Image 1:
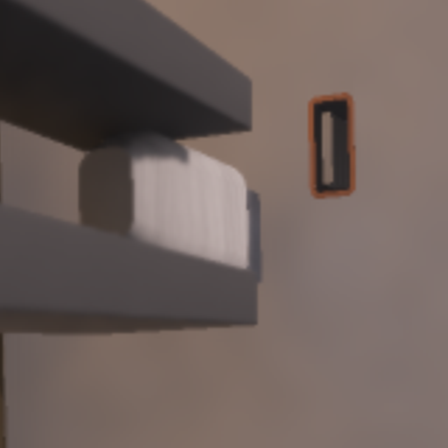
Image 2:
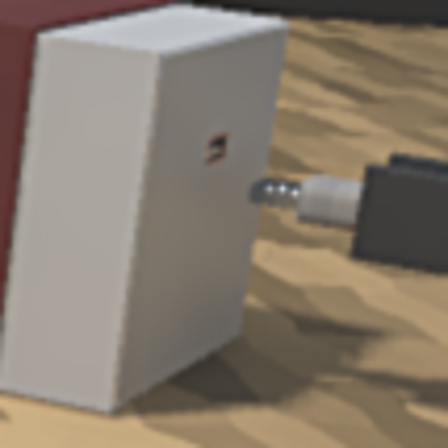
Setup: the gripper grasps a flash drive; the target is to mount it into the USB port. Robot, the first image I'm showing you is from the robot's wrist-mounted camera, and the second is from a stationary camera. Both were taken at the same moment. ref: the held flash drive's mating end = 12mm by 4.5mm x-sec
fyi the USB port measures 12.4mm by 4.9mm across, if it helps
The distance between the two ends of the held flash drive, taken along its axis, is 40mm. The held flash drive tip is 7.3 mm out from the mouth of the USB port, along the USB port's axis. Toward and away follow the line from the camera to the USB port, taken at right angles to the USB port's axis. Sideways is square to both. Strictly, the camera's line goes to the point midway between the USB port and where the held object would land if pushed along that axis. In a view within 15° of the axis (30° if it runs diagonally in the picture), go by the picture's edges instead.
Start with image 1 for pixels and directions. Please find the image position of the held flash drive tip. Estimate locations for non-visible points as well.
(245,239)
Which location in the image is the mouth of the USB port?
(331,146)
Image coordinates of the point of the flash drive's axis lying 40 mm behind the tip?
(106,194)
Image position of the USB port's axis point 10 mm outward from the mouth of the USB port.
(308,131)
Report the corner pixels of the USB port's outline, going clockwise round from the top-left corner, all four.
(313,102), (347,98), (350,189), (315,193)
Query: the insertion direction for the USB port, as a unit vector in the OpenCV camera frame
[0.42, 0.01, 0.91]
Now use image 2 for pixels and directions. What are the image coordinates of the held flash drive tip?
(256,190)
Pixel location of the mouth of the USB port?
(216,148)
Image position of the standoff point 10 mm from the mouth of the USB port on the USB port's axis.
(258,155)
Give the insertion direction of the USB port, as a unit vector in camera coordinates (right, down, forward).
[-0.89, -0.24, 0.39]
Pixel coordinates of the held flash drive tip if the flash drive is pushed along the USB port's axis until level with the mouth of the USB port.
(226,185)
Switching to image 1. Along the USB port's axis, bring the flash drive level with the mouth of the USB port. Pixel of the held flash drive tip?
(264,245)
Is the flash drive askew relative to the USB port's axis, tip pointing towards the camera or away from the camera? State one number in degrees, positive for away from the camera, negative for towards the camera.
0
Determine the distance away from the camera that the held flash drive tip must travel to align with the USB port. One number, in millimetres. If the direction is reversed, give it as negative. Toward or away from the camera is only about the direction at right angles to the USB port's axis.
-2.8
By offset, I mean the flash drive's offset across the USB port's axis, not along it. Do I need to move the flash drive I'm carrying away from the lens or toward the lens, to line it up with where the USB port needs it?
I need to move it toward the lens.
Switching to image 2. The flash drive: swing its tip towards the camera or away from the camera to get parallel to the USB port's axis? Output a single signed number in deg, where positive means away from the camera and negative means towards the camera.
0
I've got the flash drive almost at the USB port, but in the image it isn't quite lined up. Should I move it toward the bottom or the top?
top
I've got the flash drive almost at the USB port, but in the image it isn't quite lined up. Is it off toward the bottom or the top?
bottom
